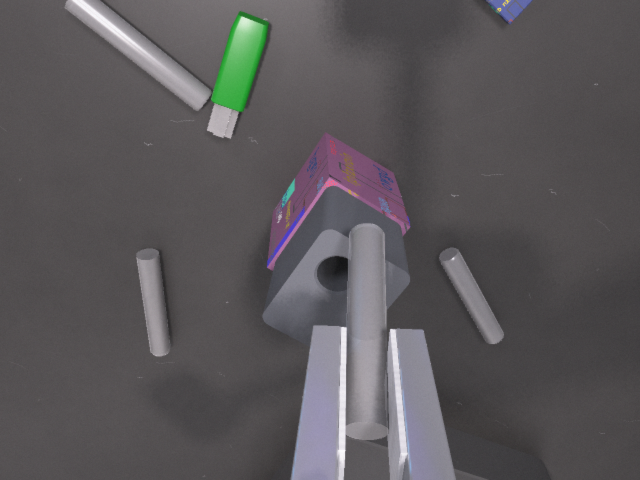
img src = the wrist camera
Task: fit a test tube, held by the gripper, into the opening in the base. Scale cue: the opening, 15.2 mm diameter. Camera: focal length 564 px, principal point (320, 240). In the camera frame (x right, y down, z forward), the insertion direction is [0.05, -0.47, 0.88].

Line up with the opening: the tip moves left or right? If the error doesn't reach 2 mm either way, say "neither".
left
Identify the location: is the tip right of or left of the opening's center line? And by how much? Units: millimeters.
right, 10.3 mm
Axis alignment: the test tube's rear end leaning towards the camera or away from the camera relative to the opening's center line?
away
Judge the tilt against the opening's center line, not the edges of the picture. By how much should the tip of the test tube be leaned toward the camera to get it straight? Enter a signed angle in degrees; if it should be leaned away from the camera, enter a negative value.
-21°
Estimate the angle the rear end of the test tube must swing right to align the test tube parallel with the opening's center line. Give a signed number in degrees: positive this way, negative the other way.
+1
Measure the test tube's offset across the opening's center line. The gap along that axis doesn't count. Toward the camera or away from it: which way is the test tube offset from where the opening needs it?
Toward
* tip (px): (366, 233)
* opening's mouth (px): (337, 275)
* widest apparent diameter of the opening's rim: 41 px
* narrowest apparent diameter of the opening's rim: 35 px
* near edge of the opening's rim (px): (337, 257)
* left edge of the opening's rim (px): (316, 275)
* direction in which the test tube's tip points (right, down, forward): [0.06, -0.76, 0.65]
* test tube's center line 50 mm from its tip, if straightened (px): (371, 322)
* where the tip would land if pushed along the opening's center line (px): (366, 224)
